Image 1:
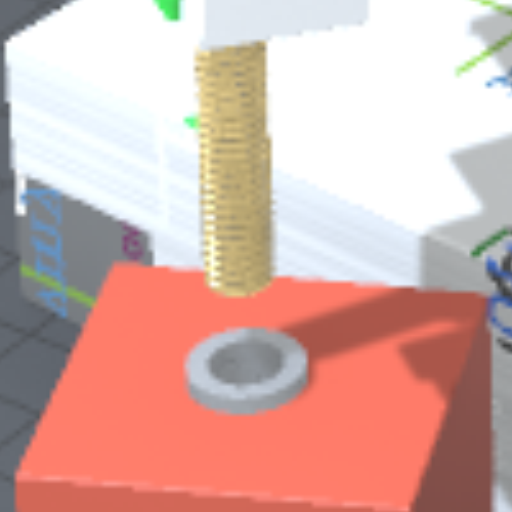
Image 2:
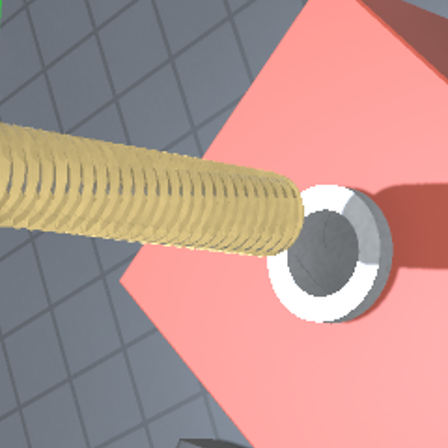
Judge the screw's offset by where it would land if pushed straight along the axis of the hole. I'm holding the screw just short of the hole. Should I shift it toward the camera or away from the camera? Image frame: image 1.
I should shift it toward the camera.
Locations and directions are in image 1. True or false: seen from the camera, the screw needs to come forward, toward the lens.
True
